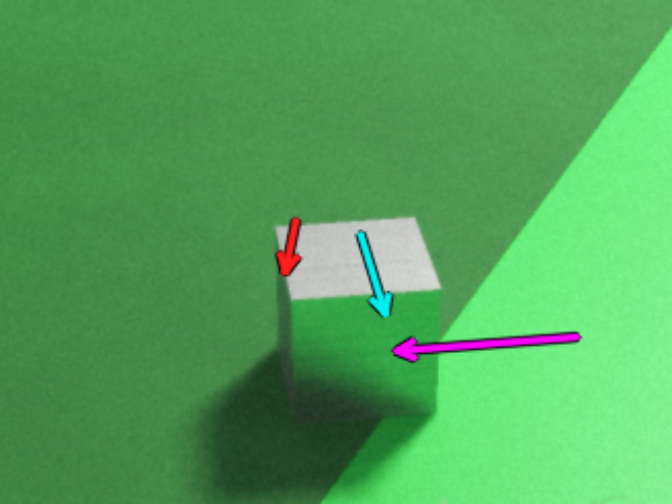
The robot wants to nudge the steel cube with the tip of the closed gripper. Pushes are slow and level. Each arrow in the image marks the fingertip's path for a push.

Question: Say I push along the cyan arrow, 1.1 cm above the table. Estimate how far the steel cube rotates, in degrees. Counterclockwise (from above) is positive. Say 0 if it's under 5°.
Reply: -50
